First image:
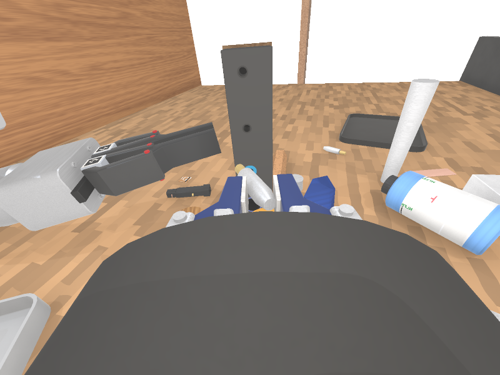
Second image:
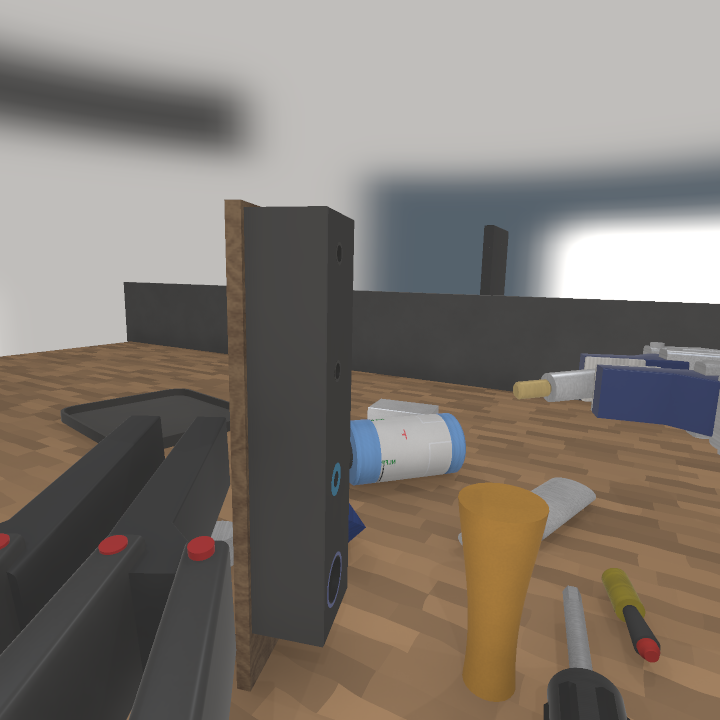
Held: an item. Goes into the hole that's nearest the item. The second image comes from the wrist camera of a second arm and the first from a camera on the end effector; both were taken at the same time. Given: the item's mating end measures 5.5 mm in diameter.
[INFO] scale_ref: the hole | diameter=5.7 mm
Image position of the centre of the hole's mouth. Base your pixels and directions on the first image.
[246, 128]

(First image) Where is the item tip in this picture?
[238, 168]

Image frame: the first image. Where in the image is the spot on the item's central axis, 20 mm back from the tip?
[252, 183]

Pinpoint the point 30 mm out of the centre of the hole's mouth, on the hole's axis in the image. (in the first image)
[245, 144]

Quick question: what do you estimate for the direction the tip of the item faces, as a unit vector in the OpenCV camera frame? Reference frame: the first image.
[-0.37, -0.46, 0.81]

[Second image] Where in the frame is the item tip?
[515, 390]

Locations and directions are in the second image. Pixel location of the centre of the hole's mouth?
[337, 371]

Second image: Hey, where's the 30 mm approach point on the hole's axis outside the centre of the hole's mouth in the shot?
[425, 376]

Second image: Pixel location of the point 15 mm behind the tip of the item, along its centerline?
[559, 386]

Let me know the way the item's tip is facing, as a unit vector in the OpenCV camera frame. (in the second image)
[-0.98, 0.08, -0.16]

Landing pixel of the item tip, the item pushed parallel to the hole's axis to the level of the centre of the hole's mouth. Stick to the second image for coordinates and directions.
[334, 378]

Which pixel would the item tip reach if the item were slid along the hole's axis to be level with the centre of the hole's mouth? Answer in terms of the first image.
[243, 130]

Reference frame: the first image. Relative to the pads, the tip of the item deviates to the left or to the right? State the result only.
Left

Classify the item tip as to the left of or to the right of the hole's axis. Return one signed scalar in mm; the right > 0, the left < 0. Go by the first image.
-2.9

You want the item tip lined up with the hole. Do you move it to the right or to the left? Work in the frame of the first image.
Right

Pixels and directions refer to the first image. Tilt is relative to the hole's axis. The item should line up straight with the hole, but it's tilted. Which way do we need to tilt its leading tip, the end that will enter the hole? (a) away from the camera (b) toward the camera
b

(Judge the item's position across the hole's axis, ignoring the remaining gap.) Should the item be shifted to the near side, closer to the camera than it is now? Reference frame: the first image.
Yes

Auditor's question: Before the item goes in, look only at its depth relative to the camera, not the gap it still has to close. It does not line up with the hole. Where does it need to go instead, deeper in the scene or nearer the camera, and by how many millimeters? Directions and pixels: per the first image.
Nearer the camera, 2.3 mm
